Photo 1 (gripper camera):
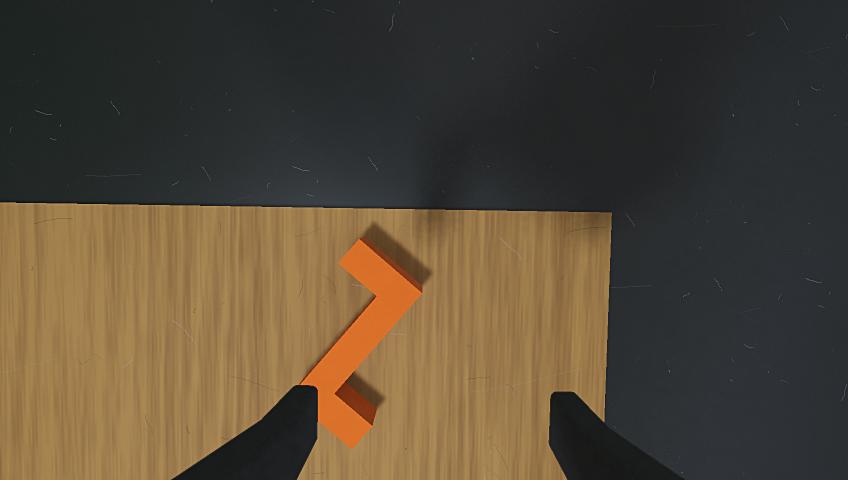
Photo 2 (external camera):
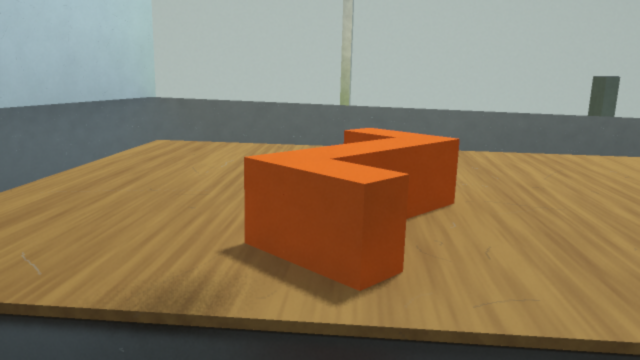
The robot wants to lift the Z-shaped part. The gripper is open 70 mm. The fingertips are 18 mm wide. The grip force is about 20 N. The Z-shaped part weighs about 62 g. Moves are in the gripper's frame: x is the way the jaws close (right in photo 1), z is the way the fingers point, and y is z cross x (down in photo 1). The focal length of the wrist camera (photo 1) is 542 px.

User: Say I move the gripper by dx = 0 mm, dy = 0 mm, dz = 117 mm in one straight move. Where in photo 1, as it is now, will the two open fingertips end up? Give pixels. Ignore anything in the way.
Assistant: [363, 328] and [499, 332]

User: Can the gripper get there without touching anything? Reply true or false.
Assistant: true

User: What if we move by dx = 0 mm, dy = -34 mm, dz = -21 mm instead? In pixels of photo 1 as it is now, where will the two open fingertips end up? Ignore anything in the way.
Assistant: [302, 318] and [572, 325]

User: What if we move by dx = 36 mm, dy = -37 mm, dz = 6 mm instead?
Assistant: [439, 293] and [667, 298]

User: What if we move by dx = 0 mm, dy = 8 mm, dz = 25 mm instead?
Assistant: [332, 410] and [532, 415]

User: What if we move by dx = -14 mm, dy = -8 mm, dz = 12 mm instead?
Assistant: [283, 376] and [500, 381]

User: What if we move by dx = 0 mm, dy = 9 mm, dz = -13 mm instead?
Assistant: [307, 462] and [558, 468]

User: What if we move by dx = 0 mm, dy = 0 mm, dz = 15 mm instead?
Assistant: [327, 397] and [539, 402]
